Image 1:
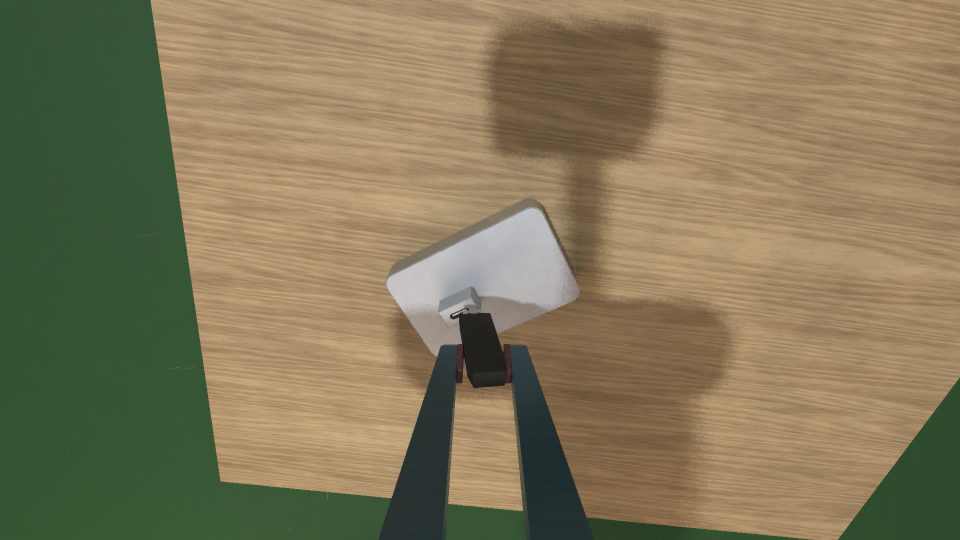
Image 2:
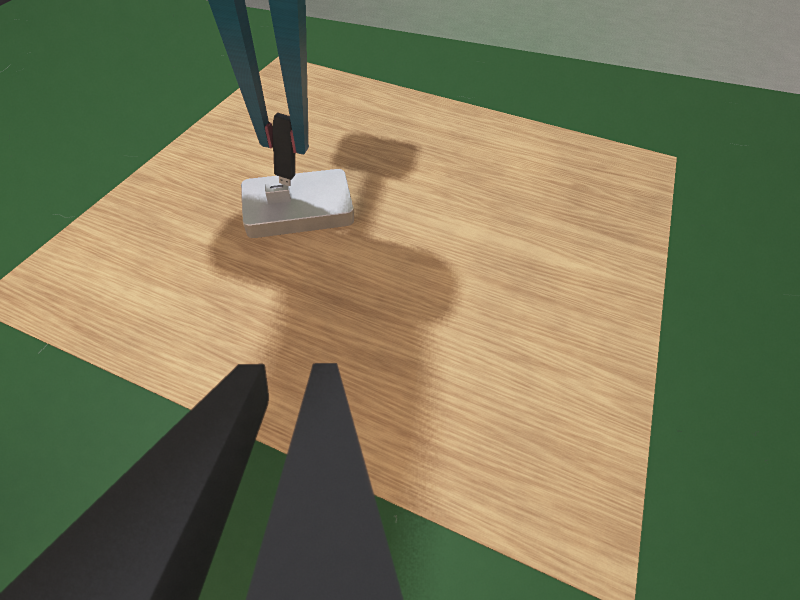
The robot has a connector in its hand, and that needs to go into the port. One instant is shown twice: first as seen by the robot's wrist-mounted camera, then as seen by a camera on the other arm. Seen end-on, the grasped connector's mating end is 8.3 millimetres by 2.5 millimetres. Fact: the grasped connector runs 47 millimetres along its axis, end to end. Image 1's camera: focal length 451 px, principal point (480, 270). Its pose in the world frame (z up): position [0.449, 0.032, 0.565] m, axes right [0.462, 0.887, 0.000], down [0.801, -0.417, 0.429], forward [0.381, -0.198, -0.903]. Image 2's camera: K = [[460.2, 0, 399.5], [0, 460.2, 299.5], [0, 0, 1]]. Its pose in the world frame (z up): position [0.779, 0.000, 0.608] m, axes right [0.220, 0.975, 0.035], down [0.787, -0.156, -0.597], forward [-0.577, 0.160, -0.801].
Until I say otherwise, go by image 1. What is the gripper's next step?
Swing the connector's tail end 7 degrees left and 5 degrees away from the camera, pivoting on its leading end. Turn it 27 degrees counterclockwise, as seen from its tail end. Shift the connector 5.4 mm left and 2.1 mm away from the camera. Then guide it straight in.
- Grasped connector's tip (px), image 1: (472, 312)
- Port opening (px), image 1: (459, 313)
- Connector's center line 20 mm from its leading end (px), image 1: (478, 336)
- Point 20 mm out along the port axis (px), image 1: (457, 341)
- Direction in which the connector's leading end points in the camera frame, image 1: [-0.12, -0.35, 0.93]
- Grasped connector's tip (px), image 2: (285, 183)
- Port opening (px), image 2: (276, 186)
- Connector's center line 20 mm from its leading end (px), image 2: (284, 157)
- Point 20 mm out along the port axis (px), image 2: (270, 161)
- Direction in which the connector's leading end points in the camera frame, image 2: [-0.17, 0.63, 0.76]
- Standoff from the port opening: 2.2 mm
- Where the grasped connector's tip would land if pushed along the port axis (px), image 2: (285, 186)
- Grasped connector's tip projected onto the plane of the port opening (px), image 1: (473, 309)

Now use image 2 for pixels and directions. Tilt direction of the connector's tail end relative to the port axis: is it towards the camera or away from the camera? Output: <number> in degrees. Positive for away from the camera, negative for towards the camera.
1

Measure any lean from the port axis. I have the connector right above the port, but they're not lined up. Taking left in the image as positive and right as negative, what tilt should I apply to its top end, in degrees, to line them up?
9°

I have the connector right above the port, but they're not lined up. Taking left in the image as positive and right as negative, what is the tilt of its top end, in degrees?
-9°
